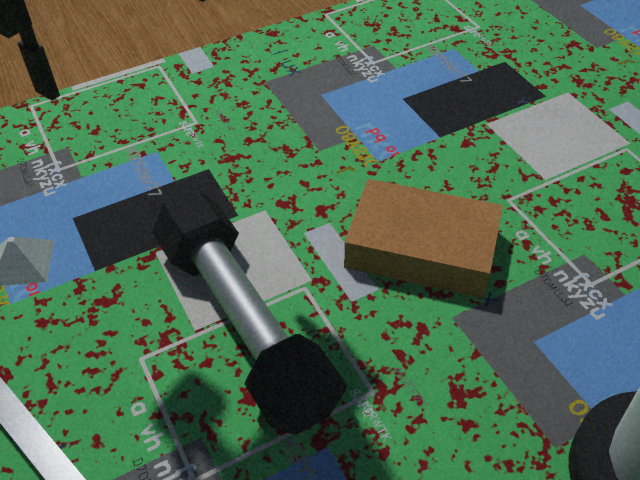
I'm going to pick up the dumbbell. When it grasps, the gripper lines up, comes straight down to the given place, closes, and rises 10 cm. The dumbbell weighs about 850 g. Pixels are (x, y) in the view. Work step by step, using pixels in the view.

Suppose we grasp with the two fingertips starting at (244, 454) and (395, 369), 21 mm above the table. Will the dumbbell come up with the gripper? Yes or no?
Way in: clear.
The fingers overlap it by 22 mm from their tips.
They meet a corner or a slope.
That's too steep for friction to hold.
Answer: No
